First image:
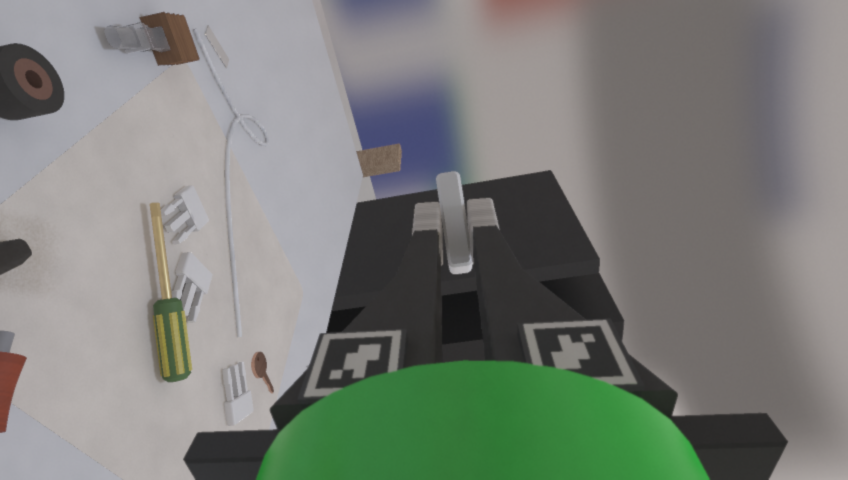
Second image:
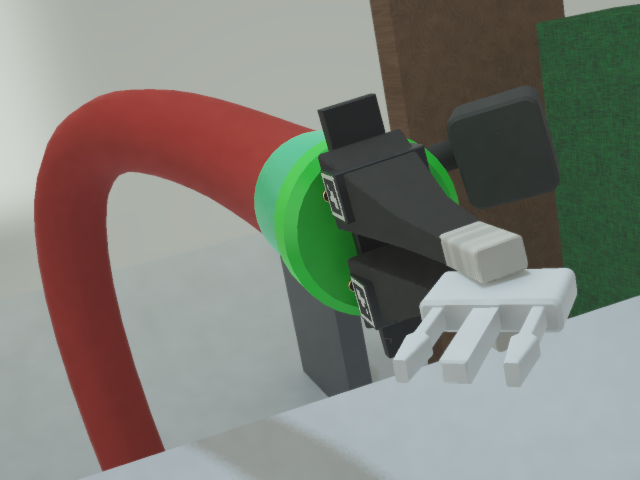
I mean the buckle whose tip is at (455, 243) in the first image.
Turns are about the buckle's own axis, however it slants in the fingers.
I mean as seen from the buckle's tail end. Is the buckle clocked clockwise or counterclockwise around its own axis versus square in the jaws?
Counterclockwise

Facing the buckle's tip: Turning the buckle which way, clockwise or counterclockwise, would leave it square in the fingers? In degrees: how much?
Counterclockwise, 5°

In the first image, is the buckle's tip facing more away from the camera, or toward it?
Away

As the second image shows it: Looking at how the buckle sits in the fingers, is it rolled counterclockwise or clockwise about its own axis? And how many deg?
Clockwise, 5°
